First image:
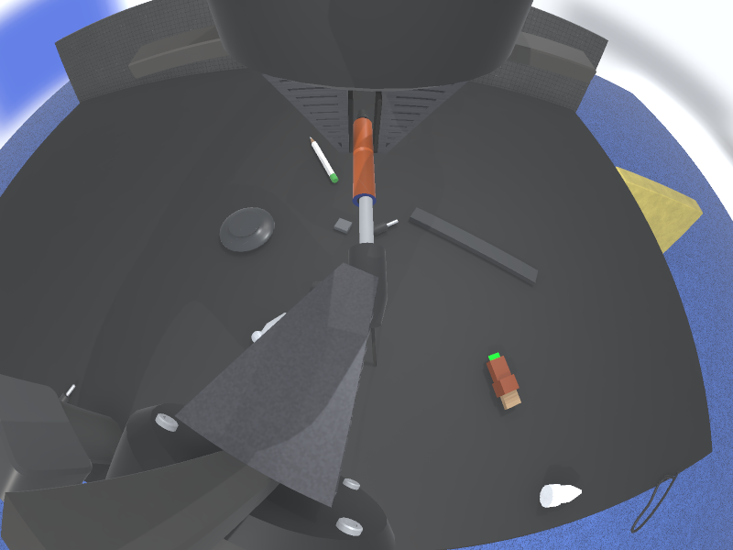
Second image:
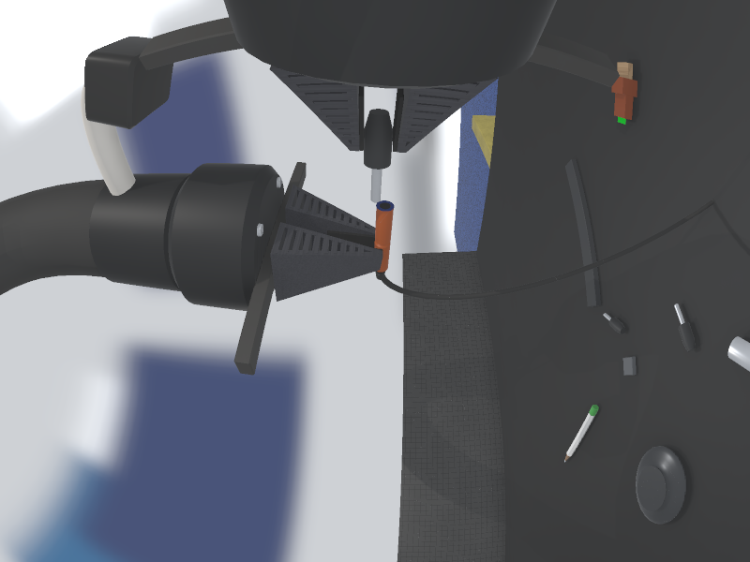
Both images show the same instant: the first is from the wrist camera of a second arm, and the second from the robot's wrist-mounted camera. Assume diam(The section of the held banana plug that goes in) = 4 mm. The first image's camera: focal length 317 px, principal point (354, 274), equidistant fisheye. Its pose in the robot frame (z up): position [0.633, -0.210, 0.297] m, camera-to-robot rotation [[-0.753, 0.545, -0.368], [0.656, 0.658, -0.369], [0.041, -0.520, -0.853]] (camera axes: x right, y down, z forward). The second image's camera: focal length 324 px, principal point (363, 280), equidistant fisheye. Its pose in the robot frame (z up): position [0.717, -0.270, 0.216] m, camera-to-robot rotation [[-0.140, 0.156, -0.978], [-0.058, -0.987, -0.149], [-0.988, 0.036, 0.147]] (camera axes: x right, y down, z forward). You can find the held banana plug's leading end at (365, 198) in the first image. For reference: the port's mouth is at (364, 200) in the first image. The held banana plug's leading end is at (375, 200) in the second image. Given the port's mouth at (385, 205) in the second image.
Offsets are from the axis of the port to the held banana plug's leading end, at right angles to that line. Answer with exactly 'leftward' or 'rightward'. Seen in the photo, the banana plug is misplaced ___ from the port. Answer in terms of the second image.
leftward
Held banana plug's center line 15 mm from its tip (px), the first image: (366, 242)
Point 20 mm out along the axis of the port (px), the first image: (365, 257)
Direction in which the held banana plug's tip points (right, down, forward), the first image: [0.00, -0.92, 0.39]
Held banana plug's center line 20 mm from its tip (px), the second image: (377, 158)
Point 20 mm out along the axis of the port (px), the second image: (387, 163)
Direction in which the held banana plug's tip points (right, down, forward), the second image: [-0.01, 0.65, 0.76]
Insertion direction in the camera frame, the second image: [-0.01, 0.65, 0.76]
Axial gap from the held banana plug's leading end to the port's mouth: 2.2 mm
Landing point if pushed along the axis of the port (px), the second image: (375, 205)
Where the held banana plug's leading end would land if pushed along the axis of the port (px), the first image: (365, 192)
